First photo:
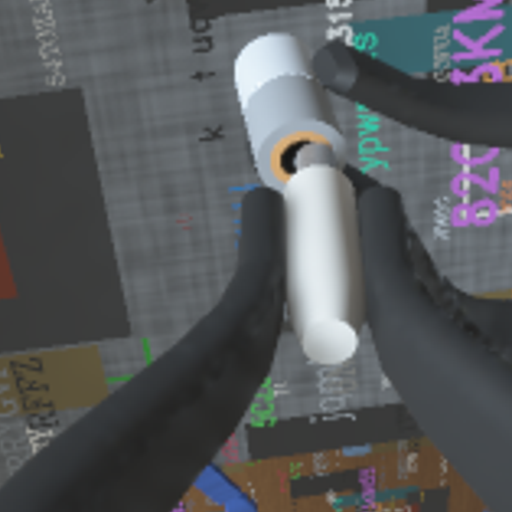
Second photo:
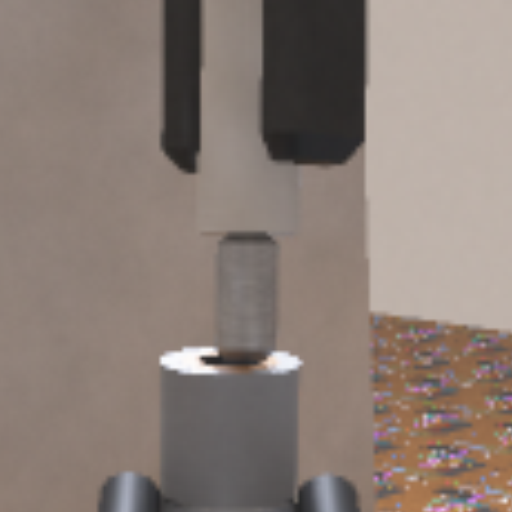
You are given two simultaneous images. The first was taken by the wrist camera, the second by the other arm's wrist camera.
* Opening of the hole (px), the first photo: [301, 158]
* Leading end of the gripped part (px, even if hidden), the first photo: [315, 157]
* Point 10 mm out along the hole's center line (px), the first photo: [314, 201]
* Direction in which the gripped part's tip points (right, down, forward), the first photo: [-0.02, -0.52, 0.85]
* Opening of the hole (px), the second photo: [230, 360]
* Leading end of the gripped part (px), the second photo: [245, 359]
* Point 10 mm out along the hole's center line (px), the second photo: [231, 250]
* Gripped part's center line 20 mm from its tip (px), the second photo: [251, 134]
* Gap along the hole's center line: 0.5 mm
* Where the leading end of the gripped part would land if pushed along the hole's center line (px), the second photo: [245, 364]
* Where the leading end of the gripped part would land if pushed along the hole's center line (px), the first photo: [315, 155]
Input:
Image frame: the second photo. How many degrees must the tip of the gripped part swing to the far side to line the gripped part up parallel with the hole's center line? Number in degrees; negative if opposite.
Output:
11.0
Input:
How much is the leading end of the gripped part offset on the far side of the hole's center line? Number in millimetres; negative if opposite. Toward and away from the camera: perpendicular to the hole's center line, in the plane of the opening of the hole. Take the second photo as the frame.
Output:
-1.3
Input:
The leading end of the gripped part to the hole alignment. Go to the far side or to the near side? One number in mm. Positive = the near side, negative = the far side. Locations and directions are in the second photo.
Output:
-1.3
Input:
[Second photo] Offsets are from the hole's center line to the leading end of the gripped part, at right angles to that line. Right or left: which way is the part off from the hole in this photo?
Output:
It's off to the right.
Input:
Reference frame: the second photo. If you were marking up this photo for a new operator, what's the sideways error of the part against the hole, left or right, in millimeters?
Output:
Right, 1.3 mm
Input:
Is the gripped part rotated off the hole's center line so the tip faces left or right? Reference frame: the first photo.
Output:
Right
